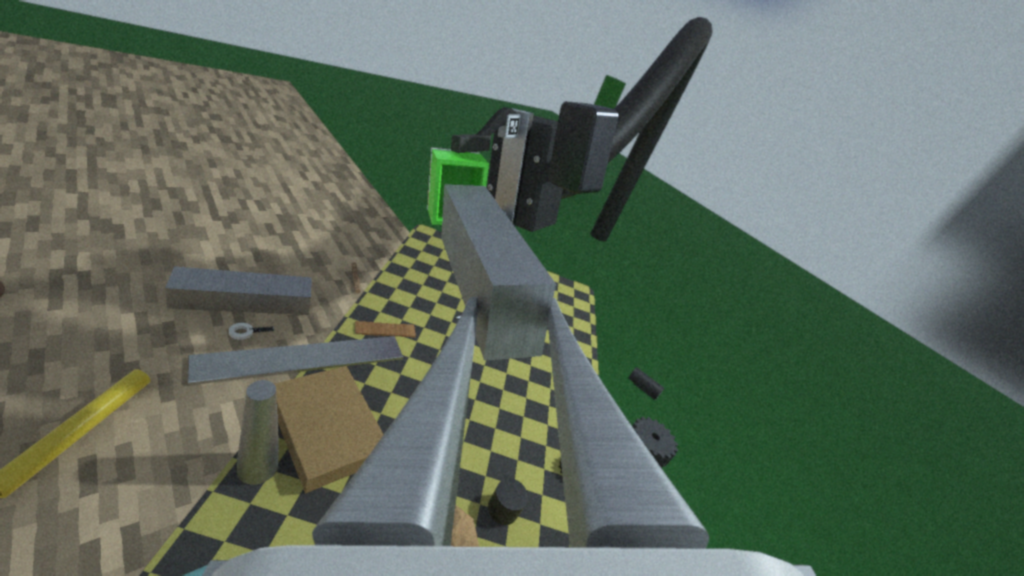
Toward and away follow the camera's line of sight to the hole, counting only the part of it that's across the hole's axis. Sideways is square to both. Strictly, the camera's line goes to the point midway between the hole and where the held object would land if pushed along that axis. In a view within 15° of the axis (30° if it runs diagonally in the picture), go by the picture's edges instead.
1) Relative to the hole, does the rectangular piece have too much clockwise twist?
No.
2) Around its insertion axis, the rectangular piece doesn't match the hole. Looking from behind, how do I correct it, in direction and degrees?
Clockwise by 2°
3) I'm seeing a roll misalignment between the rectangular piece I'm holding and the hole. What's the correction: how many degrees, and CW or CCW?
2° CW
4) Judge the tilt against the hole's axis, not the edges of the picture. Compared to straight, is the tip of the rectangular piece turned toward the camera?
Yes
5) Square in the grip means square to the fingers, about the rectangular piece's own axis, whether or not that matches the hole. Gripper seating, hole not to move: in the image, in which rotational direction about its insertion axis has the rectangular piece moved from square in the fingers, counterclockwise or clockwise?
Clockwise
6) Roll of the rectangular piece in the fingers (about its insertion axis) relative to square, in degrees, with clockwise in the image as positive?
7°
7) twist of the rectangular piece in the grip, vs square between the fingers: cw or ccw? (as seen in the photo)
cw
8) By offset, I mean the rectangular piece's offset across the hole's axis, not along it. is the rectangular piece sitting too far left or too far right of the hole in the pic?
too far left
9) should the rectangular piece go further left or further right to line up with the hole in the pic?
further right
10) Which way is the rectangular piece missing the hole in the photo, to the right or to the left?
It's missing it to the left.
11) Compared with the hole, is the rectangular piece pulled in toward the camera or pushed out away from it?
Pushed out
